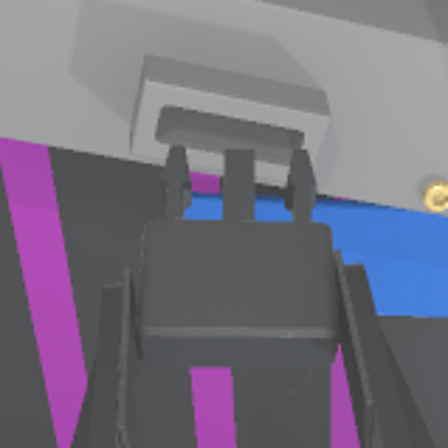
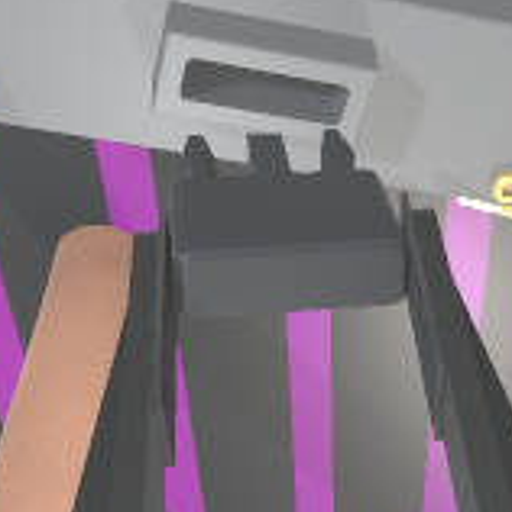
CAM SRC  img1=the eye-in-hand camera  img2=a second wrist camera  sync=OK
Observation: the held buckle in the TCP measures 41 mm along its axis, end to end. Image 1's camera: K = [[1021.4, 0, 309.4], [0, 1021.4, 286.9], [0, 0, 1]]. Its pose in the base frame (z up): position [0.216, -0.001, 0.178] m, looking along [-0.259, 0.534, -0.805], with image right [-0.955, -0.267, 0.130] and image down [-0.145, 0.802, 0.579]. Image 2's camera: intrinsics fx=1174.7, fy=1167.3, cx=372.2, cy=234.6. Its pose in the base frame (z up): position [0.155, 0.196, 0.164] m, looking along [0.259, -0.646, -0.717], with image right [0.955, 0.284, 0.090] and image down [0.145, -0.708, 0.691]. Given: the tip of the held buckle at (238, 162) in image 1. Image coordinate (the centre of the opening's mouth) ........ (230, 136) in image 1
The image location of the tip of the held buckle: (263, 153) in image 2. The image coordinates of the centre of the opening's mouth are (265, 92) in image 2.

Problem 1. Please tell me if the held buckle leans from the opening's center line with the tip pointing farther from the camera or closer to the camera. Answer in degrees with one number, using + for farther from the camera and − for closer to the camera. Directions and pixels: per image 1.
-11

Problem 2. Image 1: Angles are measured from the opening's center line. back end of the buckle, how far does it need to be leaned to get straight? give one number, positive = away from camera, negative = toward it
-11°

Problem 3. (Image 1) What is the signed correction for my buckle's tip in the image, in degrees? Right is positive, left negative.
-4°

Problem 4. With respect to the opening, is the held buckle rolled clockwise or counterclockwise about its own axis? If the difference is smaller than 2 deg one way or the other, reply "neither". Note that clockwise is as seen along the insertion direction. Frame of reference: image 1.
Counterclockwise

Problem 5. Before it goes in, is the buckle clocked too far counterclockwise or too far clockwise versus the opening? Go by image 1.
counterclockwise

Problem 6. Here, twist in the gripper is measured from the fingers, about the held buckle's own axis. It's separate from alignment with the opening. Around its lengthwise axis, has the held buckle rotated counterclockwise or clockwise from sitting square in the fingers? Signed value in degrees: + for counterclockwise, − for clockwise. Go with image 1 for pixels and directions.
-4

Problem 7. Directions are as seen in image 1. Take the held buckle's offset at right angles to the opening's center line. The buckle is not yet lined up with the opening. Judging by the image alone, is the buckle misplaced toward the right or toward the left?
Toward the right

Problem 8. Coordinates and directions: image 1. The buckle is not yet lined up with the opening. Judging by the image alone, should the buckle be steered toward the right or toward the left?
Toward the left

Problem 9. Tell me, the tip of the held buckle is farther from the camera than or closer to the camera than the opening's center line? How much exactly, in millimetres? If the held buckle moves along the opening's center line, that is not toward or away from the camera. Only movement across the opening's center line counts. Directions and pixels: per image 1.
Closer, 3 mm

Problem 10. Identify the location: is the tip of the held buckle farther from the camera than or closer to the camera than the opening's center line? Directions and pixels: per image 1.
Closer
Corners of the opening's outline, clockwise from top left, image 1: (161, 103), (307, 131), (295, 167), (153, 141)
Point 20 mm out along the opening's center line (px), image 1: (236, 197)
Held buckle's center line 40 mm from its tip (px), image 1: (237, 348)
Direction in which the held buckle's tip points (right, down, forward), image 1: [-0.04, -0.78, 0.63]
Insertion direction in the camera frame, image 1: [-0.11, -0.64, 0.76]
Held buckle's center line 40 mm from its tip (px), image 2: (294, 278)
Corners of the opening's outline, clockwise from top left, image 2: (187, 56), (351, 87), (339, 127), (177, 98)
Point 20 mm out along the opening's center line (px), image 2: (270, 163)
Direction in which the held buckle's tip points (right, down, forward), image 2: [-0.18, -0.47, 0.87]
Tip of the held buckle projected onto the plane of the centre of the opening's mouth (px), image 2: (260, 107)
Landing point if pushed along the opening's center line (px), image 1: (234, 123)
